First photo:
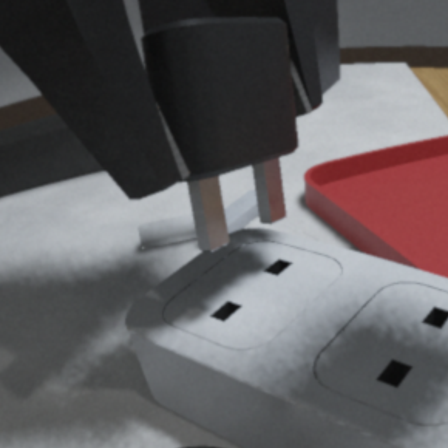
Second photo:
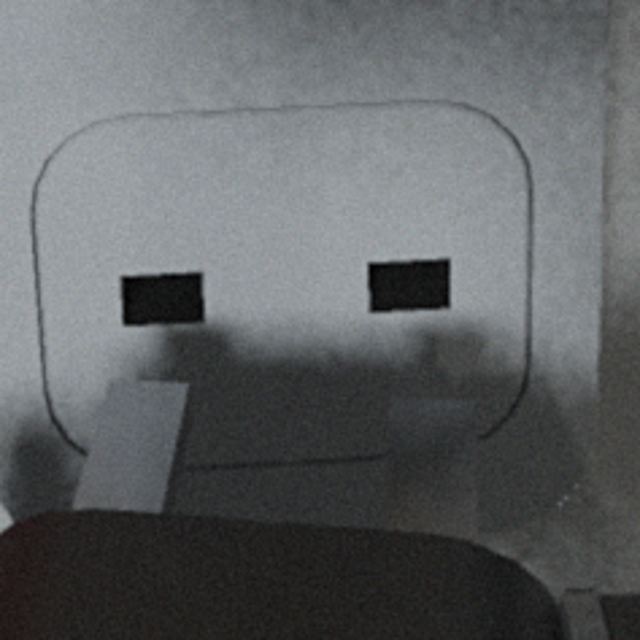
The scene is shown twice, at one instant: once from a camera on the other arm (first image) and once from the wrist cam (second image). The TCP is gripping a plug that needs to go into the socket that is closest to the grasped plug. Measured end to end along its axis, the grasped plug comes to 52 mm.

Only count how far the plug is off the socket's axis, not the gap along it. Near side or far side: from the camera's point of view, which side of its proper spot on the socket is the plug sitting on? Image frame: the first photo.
Far side

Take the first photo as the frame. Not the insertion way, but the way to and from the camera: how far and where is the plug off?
0.9 mm too far from the camera

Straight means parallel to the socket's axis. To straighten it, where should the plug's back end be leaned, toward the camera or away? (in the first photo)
It should be leaned toward the camera.

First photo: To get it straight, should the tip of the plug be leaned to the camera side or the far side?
Lean it 13.9° to the far side.

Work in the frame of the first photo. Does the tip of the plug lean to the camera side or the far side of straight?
It leans to the camera side, by 13.9°.
